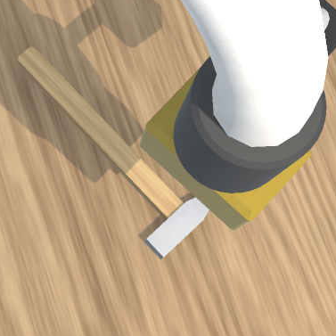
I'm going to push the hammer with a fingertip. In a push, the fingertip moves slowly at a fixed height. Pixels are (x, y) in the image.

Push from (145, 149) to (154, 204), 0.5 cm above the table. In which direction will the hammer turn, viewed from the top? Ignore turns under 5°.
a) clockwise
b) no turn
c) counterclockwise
c

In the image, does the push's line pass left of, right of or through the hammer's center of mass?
Left of it

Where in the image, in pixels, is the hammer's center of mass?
(169, 210)

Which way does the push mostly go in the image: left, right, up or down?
down
